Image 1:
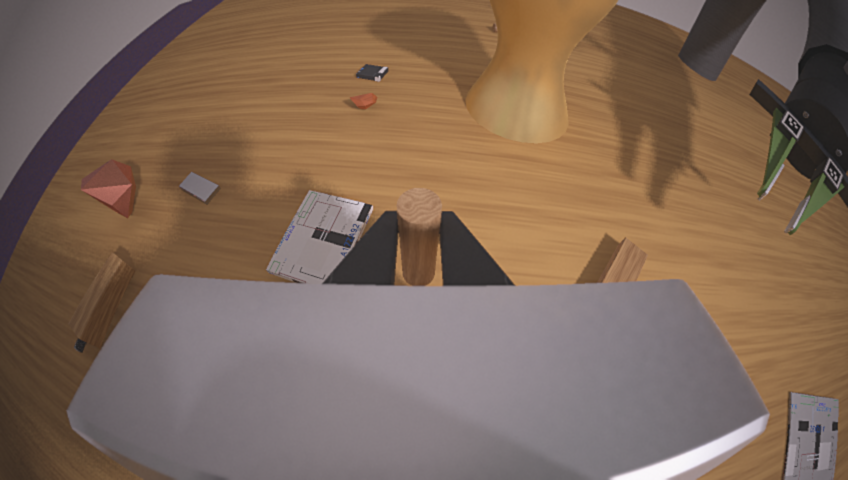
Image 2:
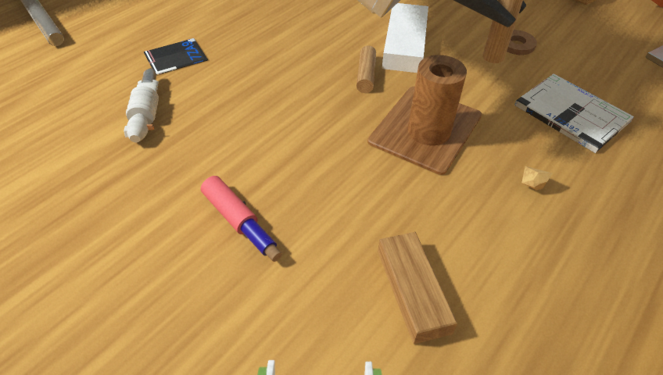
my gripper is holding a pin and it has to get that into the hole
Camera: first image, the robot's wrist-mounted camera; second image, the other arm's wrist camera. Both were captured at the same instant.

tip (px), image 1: [418, 272]
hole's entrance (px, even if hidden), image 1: [454, 340]
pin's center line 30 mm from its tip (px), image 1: [419, 224]
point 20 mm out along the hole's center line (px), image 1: [461, 323]
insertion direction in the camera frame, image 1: [-0.03, 0.52, 0.85]
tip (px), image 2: [493, 56]
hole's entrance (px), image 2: [442, 69]
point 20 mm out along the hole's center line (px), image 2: [449, 36]
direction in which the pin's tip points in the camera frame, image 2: [-0.01, 0.65, 0.76]
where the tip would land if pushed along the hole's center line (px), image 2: [489, 71]
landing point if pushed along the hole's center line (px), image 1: [418, 282]
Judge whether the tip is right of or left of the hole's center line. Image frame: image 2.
right
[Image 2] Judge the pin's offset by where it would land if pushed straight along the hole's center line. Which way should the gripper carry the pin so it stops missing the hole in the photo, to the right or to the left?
It should carry it to the left.
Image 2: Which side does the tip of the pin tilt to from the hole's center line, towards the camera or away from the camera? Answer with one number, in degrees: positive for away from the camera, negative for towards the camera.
0
